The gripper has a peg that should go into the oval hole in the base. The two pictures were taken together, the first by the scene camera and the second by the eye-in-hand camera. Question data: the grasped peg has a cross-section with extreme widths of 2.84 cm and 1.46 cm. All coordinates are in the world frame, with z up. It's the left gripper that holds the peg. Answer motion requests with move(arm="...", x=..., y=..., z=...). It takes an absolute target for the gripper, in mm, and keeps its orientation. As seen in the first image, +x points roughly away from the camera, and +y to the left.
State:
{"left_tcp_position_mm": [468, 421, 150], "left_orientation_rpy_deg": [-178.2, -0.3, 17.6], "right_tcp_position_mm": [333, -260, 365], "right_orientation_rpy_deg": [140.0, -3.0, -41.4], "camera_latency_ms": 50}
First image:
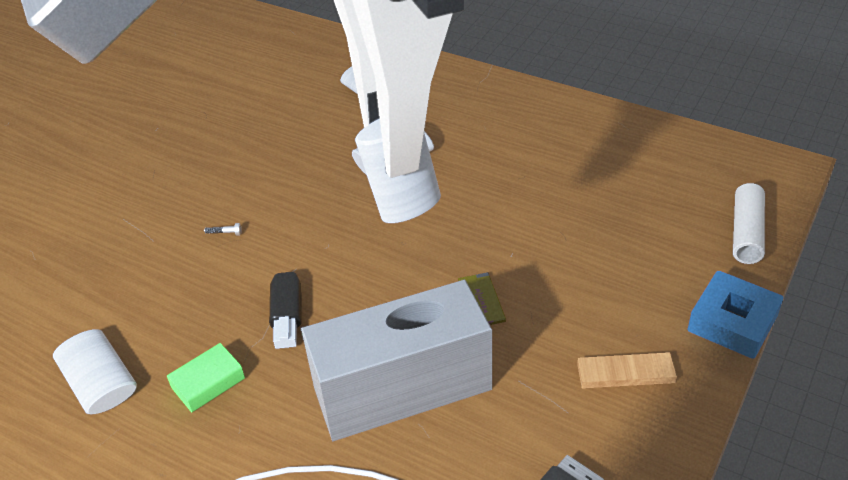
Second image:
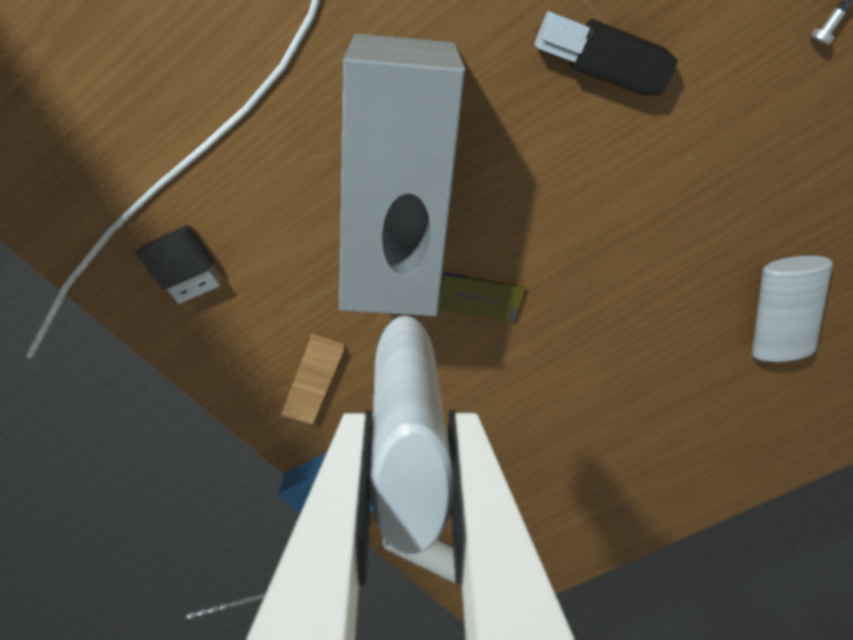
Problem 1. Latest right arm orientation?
[140.0, -3.0, -41.4]
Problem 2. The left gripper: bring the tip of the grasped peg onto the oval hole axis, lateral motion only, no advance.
move(arm="left", x=467, y=424, z=150)
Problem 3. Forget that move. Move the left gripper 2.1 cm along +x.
move(arm="left", x=489, y=421, z=150)
